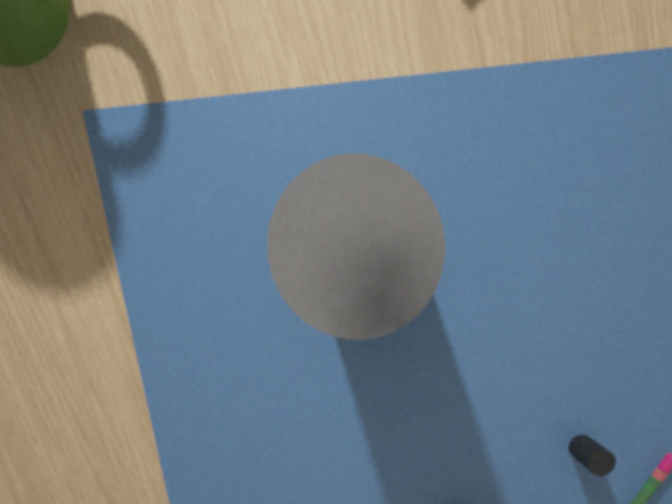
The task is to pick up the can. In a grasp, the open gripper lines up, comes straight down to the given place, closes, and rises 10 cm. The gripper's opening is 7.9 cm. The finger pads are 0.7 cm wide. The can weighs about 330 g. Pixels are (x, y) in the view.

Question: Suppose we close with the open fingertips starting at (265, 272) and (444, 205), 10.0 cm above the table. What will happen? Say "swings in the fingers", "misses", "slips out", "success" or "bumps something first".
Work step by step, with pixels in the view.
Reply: Way in: clear.
The fingers overlap it by 2.2 cm from their tips.
Width at the pads: 6.5 cm
Once gripped, the pads press on it about 10° from head-on.
Weight: about 330 g
Center of mass: (364, 261), 0.7 cm horizontally from the middle of where it's gripped
The pads can hold that.
Answer: success
